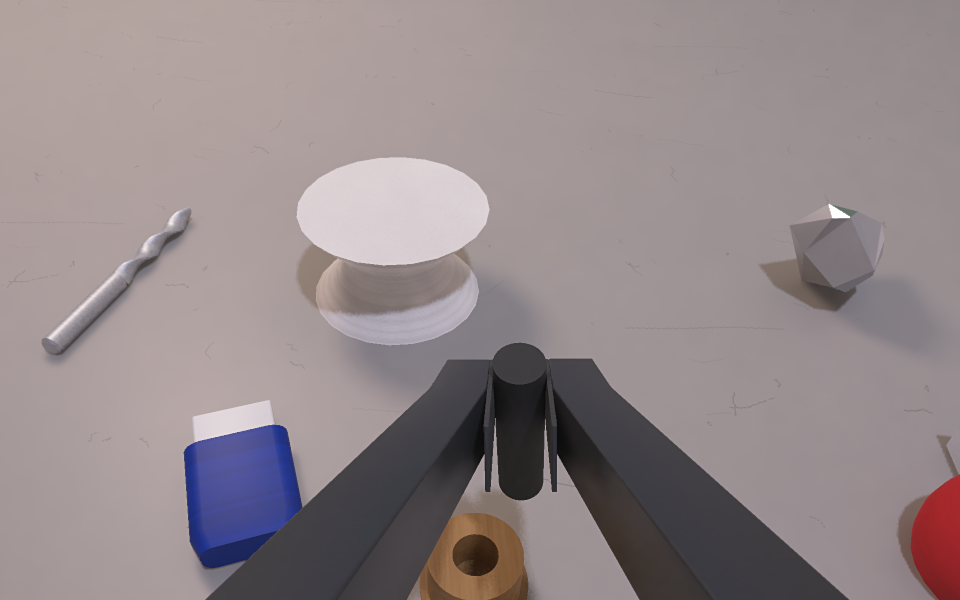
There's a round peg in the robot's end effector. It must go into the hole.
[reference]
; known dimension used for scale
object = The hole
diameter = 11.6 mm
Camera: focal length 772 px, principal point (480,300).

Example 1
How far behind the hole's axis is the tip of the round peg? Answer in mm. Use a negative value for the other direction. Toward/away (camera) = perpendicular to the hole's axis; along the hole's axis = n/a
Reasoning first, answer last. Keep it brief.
Tip at (520,480), hole at (475,554)
Gap along the axis ≈ 26.4 mm
Pushed straight in, it lands at (513,543)
Its miss has a component of 14.4 px away from the viewer
Scale that way ≈ 3.59 px/mm
Offset = 14.4 / 3.59 = 4.0 mm
Answer: 4.0
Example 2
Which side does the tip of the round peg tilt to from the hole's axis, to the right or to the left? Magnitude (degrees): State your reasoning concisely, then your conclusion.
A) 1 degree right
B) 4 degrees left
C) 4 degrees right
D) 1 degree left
Tip at (520,480)
30 mm back along its center line: (519,401)
If it were straight, that would be at (530,391)
The difference has a component of 10.3 px to the left
At about 4.95 px/mm, that's 10.3 / 4.95 = 2.1 mm
Its top leans asin(2.1 / 30) = 4° that way, so its tip points to the right
Answer: C
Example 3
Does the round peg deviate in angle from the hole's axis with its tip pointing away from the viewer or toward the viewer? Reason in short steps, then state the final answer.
If it were straight, the round peg would be seen about 36° from end-on
It's seen about 31° from end-on
Its top leans 36 - 31 = 5° toward the viewer, so its tip points away from the viewer
Answer: away
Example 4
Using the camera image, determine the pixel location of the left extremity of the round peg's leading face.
(498,479)
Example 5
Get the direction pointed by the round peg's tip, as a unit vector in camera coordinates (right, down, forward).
[0.05, 0.70, 0.72]
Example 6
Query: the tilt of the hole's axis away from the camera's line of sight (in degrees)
31 degrees
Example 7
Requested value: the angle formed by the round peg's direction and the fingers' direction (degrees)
58 degrees
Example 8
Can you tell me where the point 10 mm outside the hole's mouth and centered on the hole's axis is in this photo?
(476,532)
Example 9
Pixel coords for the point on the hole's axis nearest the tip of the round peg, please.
(478,491)
